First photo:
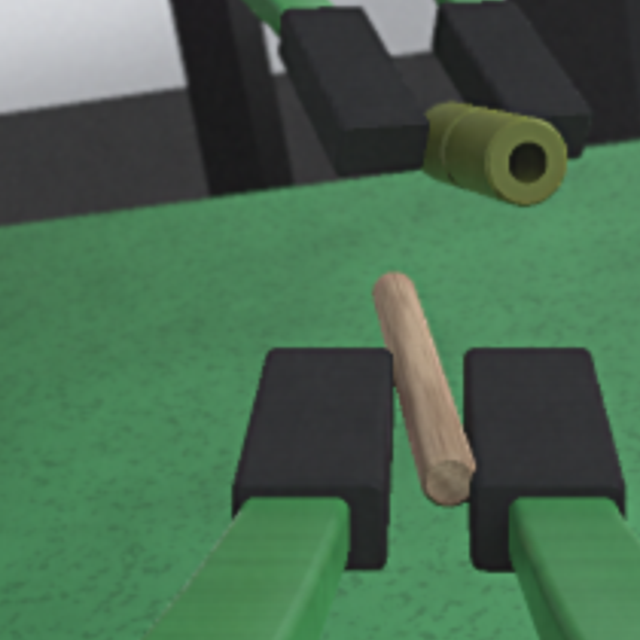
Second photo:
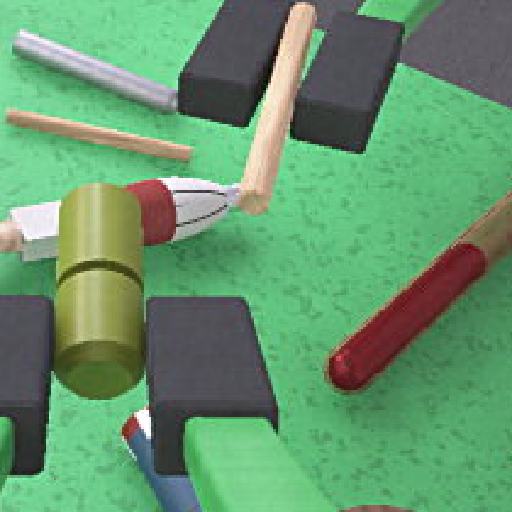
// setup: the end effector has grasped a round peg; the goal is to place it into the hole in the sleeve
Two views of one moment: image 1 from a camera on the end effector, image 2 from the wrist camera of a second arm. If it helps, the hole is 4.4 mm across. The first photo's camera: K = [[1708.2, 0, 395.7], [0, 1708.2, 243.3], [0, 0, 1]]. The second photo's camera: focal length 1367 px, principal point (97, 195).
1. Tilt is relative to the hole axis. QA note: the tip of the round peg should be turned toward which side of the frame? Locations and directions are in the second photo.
Right
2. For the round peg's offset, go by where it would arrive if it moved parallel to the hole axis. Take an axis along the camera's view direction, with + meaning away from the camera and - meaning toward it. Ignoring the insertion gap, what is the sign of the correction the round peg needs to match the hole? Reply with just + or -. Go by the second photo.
-
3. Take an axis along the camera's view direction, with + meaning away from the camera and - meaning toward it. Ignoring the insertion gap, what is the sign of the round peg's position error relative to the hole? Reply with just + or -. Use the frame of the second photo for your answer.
+
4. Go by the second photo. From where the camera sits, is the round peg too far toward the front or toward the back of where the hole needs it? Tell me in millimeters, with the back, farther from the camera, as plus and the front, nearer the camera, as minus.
+11 mm
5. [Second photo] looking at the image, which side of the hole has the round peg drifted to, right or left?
right
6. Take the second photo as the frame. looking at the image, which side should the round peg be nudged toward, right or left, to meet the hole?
left
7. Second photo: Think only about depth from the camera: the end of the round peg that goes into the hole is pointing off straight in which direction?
Toward the camera
